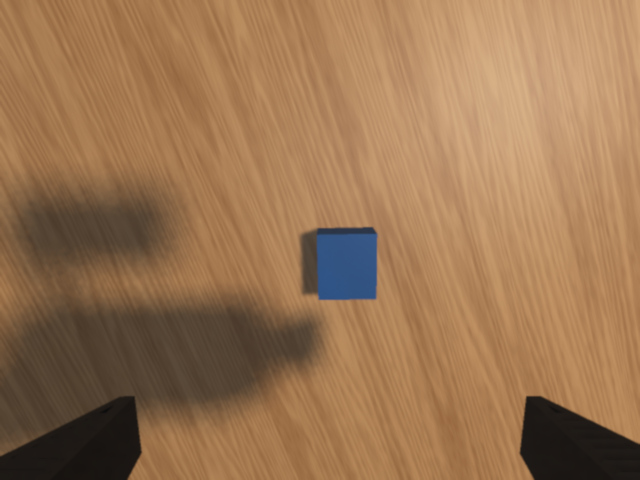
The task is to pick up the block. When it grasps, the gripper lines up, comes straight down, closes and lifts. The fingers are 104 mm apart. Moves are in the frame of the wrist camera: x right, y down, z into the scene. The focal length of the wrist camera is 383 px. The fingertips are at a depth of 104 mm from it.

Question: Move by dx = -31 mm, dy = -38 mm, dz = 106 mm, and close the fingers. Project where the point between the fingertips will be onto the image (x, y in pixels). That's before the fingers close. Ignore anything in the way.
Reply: (268, 262)

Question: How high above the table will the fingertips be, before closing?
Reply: 4 mm

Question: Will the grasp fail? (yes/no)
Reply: yes
